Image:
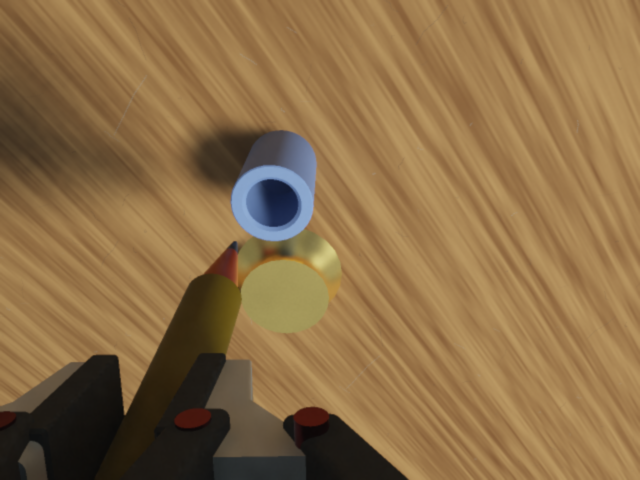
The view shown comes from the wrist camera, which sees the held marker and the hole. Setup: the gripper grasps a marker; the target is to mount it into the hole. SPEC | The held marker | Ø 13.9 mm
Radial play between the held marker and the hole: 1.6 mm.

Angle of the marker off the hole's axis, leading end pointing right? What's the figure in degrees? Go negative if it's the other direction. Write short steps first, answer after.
Leading end at (235, 242)
50 mm back along its center line: (191, 355)
If it were straight, that would be at (194, 355)
The difference has a component of 3.3 px left
At about 4.84 px/mm, that's 3.3 / 4.84 = 0.7 mm
Its tail end leans asin(0.7 / 50) = 1° that way, so its leading end points right
=> 1

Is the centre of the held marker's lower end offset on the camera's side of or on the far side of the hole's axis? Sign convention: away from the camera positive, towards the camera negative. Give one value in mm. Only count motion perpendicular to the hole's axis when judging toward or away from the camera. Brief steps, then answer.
Leading end at (235, 242), hole at (271, 205)
Gap along the axis ≈ 15.4 mm
Pushed straight in, it lands at (243, 220)
Its miss has a component of 23.2 px away from the camera
Scale that way ≈ 2.77 px/mm
Offset = 23.2 / 2.77 = 8.4 mm
=> 8.4
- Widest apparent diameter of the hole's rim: 53 px
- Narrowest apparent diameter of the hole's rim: 48 px
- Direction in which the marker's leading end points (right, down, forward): [0.02, -0.46, 0.89]
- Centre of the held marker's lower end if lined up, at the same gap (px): (266, 226)
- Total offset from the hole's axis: 11.2 mm
